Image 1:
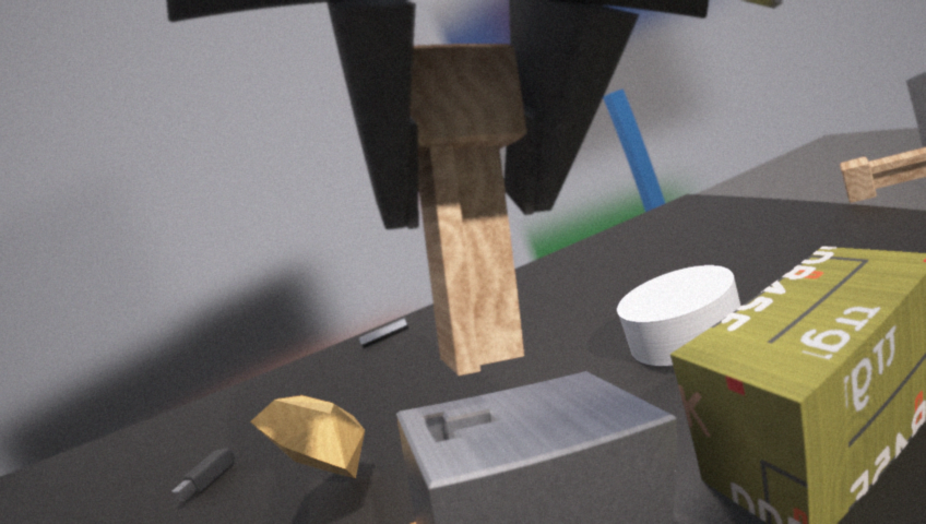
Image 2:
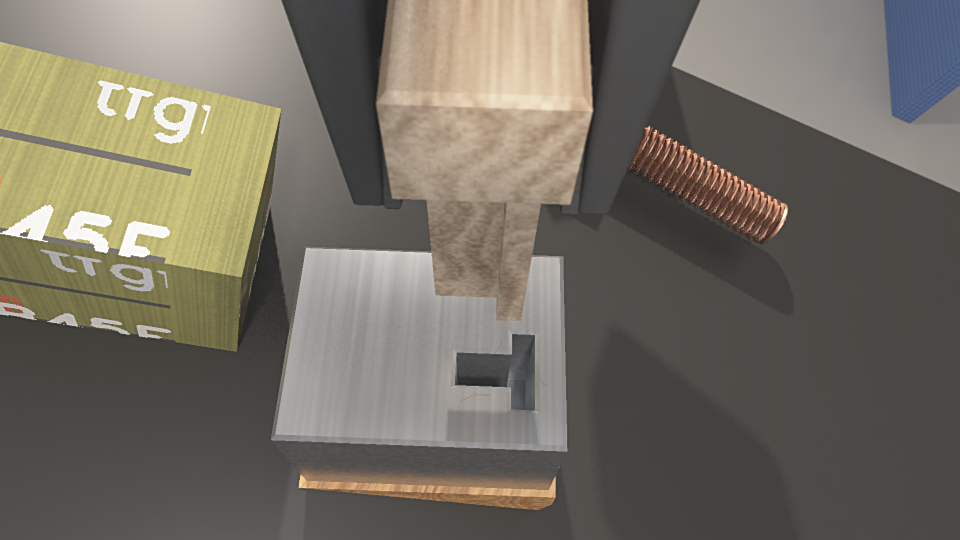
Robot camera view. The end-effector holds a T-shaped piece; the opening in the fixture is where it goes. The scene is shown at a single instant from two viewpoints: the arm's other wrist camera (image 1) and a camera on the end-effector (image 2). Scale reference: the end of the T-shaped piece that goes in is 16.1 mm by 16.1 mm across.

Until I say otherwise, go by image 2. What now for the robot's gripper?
Shift the T-shaped piece 4 mm to the right and 11 mm toward the viewer. Then guide it straight in.
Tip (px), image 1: (484, 359)
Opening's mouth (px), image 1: (462, 421)
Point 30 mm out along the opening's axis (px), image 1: (447, 302)
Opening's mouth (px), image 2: (495, 368)
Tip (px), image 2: (478, 280)
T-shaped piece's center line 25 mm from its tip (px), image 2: (481, 212)
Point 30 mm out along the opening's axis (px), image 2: (501, 306)
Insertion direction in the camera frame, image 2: [-0.02, 0.47, 0.88]
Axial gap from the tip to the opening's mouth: 18 mm
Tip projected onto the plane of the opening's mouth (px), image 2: (477, 319)
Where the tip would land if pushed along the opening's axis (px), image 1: (492, 433)
